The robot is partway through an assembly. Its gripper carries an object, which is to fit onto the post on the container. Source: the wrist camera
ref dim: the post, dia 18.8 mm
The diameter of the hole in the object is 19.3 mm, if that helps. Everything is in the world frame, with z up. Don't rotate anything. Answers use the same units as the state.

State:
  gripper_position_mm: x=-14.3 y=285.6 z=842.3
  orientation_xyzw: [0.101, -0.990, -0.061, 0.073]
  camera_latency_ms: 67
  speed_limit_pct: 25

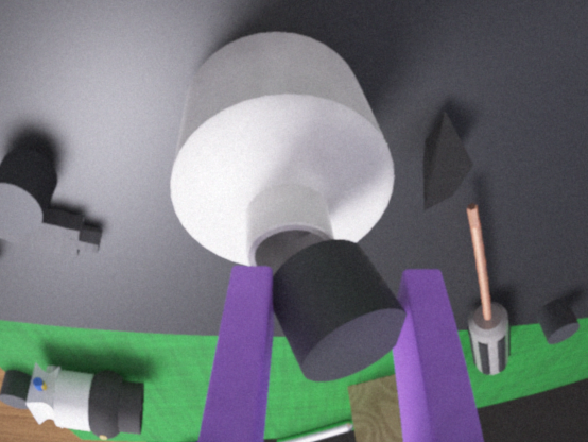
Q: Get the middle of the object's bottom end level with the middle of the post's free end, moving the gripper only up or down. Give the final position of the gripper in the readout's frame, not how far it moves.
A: x=-14.3 y=285.6 z=837.9
